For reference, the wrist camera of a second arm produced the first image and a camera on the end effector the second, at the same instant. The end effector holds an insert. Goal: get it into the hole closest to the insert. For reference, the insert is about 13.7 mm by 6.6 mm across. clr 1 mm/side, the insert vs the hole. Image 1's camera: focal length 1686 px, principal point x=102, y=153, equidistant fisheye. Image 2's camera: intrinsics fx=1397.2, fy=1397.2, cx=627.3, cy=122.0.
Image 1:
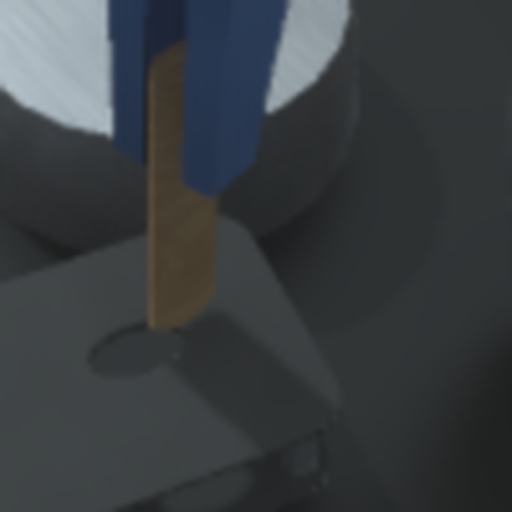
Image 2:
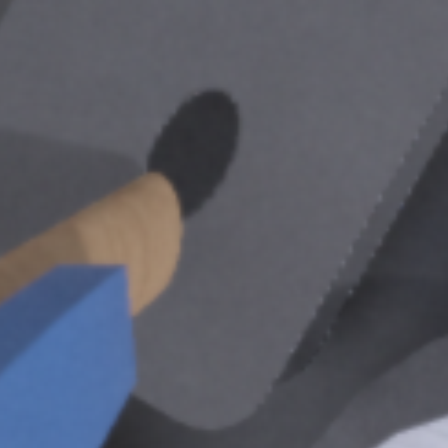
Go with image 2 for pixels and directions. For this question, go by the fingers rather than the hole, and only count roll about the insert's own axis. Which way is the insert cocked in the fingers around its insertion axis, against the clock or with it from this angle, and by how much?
With the clock, 7°
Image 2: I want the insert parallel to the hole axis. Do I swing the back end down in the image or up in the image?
Up
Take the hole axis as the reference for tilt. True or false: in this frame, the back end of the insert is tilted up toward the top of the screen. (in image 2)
False
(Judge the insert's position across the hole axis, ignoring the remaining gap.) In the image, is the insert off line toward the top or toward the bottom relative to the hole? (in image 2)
Toward the bottom
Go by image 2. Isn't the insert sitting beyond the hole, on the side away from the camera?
Yes
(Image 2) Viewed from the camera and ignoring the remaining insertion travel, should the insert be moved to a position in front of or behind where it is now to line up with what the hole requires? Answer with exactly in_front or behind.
in_front
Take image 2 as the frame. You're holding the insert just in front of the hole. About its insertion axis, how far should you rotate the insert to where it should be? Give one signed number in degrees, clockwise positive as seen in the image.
+23°
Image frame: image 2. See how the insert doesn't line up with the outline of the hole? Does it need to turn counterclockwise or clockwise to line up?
clockwise
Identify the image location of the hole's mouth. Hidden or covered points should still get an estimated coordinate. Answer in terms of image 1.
x=137, y=348
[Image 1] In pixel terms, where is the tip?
x=181, y=304
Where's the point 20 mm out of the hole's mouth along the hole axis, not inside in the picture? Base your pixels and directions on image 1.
x=137, y=274
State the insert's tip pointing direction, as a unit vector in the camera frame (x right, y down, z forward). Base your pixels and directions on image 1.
[0.02, 0.73, 0.69]
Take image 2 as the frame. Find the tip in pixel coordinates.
x=149, y=236
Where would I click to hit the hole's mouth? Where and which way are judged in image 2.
x=188, y=155
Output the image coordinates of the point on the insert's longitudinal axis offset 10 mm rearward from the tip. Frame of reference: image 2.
x=116, y=259
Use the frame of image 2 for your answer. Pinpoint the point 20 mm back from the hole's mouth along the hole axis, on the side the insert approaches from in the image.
x=111, y=172
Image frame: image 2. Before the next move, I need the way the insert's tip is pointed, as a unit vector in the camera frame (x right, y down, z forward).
[-0.02, -0.15, 0.99]
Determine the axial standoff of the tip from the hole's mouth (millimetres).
5.0
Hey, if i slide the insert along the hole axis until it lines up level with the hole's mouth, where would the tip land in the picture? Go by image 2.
x=166, y=230
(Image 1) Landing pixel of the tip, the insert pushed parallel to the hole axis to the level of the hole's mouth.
x=181, y=322
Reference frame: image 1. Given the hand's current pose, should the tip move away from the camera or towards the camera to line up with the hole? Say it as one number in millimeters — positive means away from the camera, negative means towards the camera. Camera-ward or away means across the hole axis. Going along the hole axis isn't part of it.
-5.2
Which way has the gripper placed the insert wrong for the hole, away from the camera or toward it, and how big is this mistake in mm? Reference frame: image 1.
Away from the camera, 5.2 mm.
